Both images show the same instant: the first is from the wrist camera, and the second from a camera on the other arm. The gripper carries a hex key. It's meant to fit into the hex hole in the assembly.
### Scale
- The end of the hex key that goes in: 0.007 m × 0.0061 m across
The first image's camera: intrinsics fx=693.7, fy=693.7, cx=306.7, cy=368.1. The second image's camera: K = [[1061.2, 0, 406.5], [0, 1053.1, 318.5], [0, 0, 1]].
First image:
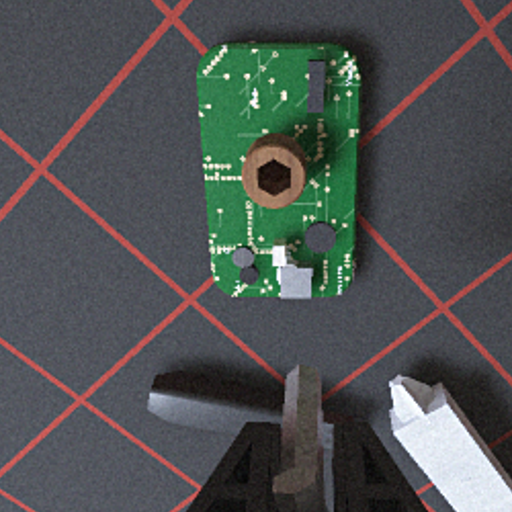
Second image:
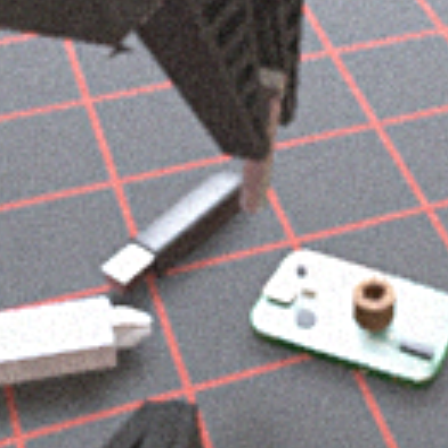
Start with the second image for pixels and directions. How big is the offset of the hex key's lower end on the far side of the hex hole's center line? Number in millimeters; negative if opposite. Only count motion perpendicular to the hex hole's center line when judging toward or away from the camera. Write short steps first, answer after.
The second image: tip at [253, 205], hex hole at [374, 291]
The first image: tip at [303, 379], hex hole at [273, 177]
Let g be the gap along the axis, d the offset away from the second image's camera, and s the offset to the right in the second image
s ≈ -31.4 mm
In the second image it looks 21.3 mm out along the axis: 0.67 g + 0.74 d + 0.06 s = 21.3
In the first image it looks 11.3 mm across the axis (right is positive): -0.83 d - 0.56 s = 11.3
Solving: g = 26.2 mm, d = 7.6 mm
So: 7.6
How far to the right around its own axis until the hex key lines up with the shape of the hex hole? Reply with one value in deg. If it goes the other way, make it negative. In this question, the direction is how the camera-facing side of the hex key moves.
-16
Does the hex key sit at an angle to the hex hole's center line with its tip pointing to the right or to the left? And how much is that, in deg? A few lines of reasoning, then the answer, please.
Tip at [253, 205]
30 mm back along its center line: [263, 119]
If it were straight, that would be at [245, 113]
The difference has a component of 18.1 px to the right
At about 4.25 px/mm, that's 18.1 / 4.25 = 4.3 mm
Its tail end leans asin(4.3 / 30) = 8° that way, so its tip points to the left
So: left, 8°
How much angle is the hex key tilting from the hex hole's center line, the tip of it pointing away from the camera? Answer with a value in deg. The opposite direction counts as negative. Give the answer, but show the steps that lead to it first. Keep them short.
If it were straight, the hex key would be seen about 47° from end-on
It's seen about 43° from end-on
Its tail end leans 47 - 43 = 4° nearer to the camera, so its tip points further from the camera
So: 4
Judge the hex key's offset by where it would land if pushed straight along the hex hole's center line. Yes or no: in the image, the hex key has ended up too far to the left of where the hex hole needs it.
Yes
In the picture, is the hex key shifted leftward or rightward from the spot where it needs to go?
It's shifted leftward.
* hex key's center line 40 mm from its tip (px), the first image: [300, 495]
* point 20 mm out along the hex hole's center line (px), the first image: [269, 212]
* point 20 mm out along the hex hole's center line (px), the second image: [375, 240]
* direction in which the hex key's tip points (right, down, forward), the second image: [-0.19, 0.60, 0.77]
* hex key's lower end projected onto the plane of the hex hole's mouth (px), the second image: [259, 273]
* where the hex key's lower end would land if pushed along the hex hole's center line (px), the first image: [304, 316]
